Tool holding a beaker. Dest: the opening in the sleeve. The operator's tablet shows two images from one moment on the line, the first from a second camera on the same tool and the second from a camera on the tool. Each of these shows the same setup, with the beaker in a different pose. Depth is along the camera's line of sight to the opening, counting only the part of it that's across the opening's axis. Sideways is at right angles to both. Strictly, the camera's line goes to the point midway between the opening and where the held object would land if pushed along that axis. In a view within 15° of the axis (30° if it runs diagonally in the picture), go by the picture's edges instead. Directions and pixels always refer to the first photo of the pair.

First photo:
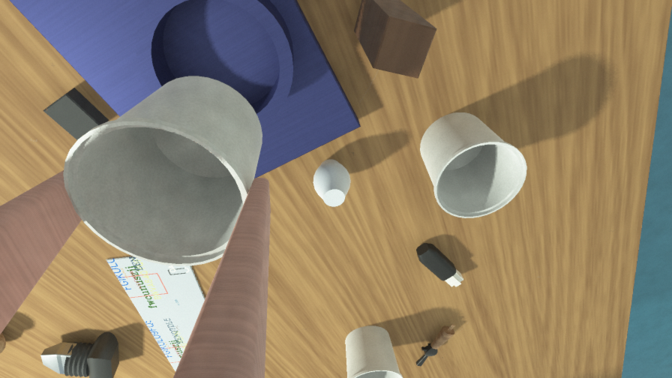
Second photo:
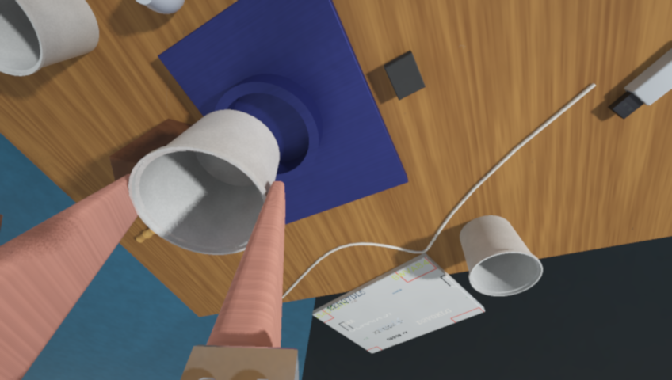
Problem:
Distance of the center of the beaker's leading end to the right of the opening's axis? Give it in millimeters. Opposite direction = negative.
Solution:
6.9
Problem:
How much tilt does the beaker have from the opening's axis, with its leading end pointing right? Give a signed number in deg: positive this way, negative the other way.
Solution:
5
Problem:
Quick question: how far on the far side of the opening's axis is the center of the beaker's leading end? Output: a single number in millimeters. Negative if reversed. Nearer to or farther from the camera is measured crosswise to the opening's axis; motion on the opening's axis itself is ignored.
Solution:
9.0
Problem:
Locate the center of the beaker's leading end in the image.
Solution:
(205, 131)
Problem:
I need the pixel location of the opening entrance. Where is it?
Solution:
(217, 66)

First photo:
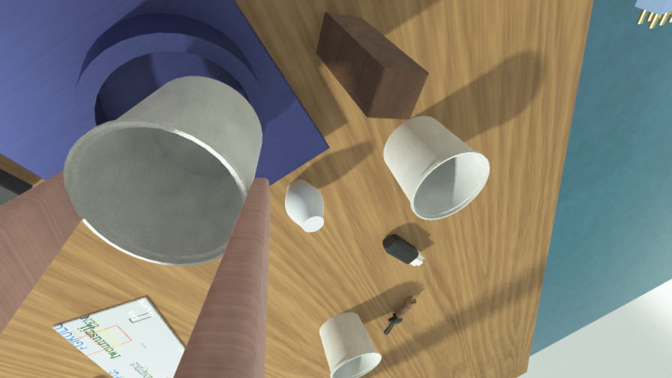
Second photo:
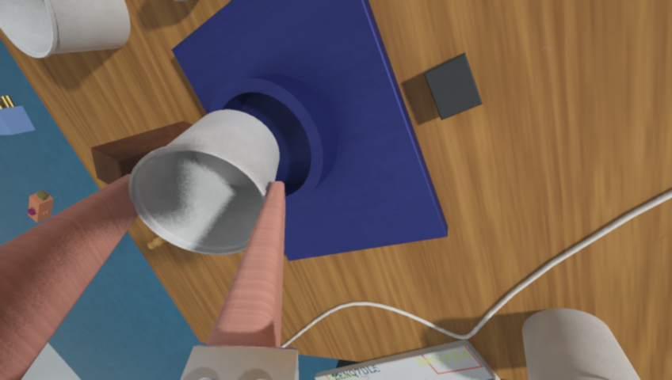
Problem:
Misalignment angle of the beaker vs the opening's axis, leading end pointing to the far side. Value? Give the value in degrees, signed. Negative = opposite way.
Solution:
6
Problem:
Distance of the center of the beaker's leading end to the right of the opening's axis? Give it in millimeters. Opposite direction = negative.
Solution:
8.8
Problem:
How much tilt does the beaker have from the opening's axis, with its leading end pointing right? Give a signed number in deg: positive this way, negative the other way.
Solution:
21
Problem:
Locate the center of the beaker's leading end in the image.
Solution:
(205, 131)
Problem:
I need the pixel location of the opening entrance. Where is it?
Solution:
(179, 122)
